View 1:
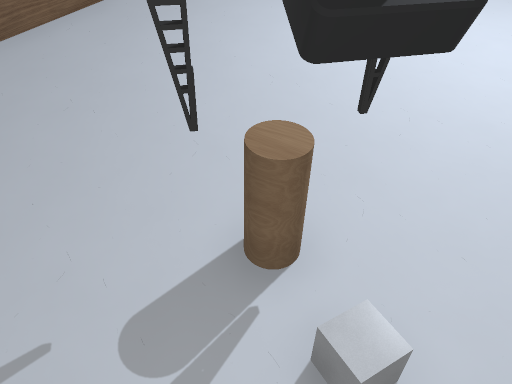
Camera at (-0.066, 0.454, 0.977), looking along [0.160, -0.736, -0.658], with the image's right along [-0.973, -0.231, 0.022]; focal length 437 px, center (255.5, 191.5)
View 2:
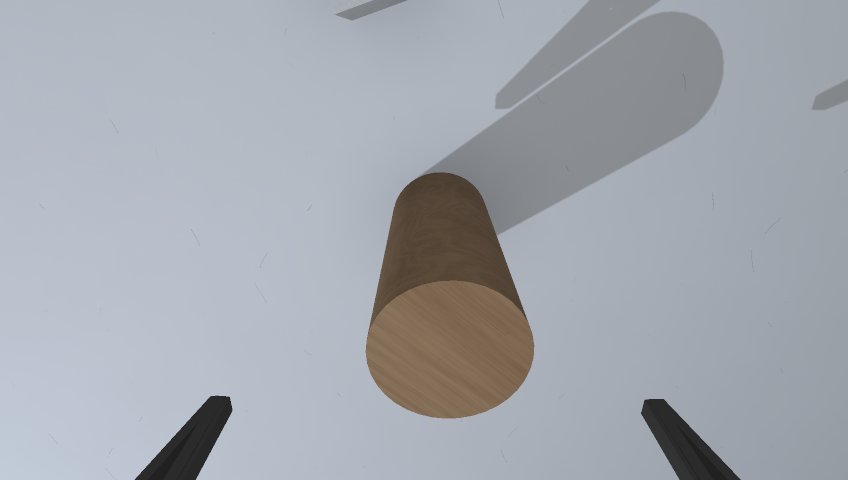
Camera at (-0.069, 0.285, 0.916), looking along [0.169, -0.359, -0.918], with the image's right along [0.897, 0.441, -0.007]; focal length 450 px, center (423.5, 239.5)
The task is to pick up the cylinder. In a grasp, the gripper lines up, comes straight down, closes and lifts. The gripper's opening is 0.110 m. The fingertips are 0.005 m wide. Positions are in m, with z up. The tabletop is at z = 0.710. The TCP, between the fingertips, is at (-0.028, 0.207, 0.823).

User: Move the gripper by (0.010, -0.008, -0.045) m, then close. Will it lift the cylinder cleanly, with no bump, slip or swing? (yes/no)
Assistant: no

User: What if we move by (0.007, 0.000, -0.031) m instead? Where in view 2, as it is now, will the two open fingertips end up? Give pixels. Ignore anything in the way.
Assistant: (288, 343) and (618, 345)

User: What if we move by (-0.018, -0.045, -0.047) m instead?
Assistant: (203, 379) and (482, 381)

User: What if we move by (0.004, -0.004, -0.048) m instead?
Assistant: (292, 319) and (589, 321)

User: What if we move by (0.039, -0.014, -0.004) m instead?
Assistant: (348, 468) and (713, 471)

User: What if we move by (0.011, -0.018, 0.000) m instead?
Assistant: (249, 458) and (634, 461)

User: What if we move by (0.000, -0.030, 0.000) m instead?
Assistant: (202, 474) and (578, 477)

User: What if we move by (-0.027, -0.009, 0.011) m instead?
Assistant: (97, 422) and (548, 426)
